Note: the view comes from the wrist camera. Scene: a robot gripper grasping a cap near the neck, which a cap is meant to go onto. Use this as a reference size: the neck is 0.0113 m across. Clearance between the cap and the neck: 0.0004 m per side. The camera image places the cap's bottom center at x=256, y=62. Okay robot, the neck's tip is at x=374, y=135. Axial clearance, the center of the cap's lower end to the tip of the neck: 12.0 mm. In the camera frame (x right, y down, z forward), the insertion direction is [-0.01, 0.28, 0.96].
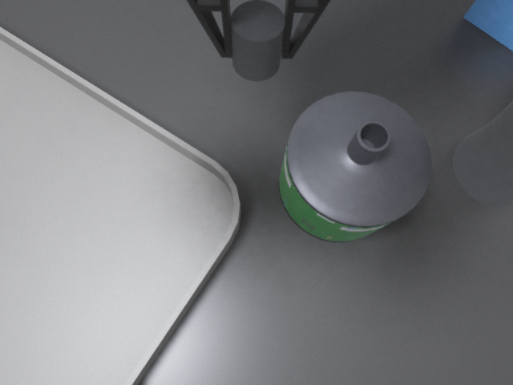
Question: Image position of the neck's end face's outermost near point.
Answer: x=370, y=150
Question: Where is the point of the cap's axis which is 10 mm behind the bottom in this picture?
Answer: x=257, y=38
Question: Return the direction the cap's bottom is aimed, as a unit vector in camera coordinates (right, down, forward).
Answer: [-0.03, 0.37, 0.93]
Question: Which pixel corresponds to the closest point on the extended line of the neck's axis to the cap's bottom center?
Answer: x=387, y=118
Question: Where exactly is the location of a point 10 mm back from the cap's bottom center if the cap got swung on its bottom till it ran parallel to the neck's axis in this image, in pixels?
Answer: x=256, y=40
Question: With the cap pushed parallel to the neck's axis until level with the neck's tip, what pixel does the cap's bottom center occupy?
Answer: x=255, y=84
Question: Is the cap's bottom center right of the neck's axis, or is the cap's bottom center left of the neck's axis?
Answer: left
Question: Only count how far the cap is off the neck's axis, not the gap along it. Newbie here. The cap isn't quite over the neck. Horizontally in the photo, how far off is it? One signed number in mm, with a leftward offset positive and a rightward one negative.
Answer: +43.6 mm
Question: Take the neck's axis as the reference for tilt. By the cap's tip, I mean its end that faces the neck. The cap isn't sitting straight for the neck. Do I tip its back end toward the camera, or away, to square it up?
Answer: Toward
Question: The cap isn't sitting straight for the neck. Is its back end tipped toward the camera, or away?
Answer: Away
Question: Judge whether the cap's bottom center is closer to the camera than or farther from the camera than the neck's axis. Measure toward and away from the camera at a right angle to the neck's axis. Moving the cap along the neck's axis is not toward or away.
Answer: farther
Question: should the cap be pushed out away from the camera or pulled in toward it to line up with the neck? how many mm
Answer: pulled in toward the camera, 5.0 mm
